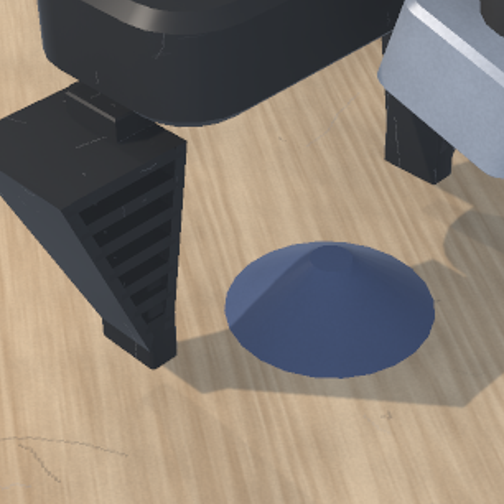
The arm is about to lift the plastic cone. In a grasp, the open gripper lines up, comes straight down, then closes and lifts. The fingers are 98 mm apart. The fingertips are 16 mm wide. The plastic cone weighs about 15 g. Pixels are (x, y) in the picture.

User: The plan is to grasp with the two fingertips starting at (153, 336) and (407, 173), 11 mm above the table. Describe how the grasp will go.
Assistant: It slips out of the fingers as they lift.
